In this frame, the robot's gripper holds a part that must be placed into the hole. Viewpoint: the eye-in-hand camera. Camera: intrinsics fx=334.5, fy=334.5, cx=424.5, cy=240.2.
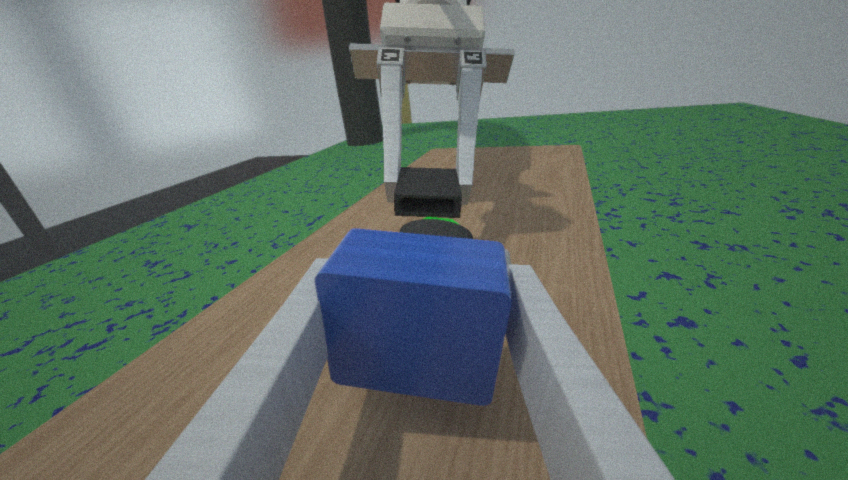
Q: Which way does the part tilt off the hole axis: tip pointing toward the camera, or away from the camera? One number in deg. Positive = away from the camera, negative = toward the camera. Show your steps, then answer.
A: If it were straight, the part would be seen about 26° from end-on
It's seen about 26° from end-on
Its back end leans 26 - 26 = 0°
So: 0

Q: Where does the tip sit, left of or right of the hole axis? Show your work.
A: Tip at (439, 219), hole at (427, 206)
Gap along the axis ≈ 12.5 mm
Pushed straight in, it lands at (438, 209)
Its miss has a component of 11.2 px right
Scale that way ≈ 1.99 px/mm
Offset = 11.2 / 1.99 = 5.6 mm
So: Right

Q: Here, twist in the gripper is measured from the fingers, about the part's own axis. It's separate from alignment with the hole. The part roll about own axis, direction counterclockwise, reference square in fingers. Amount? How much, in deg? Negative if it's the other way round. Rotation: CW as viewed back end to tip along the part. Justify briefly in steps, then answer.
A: Across its tip, its midline runs from (425, 218) to (453, 221)
Square in the fingers, that would run from (425, 218) to (453, 221)
So it's rolled about 0°
So: 0

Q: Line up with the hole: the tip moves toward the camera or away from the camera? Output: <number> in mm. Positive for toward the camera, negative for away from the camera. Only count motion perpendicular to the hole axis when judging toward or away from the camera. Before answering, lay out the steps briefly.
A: Tip at (439, 219), hole at (427, 206)
Gap along the axis ≈ 12.5 mm
Pushed straight in, it lands at (438, 209)
Its miss has a component of 3.1 px away from the camera
Scale that way ≈ 1.83 px/mm
Offset = 3.1 / 1.83 = 1.7 mm
So: 1.7

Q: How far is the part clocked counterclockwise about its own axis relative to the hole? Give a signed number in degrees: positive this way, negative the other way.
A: 0

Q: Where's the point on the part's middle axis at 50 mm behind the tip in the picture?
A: (424, 282)

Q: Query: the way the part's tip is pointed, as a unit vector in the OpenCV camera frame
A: [0.14, -0.48, 0.87]

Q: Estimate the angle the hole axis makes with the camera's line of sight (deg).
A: 23°

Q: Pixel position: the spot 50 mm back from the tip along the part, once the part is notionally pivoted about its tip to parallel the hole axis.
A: (443, 283)
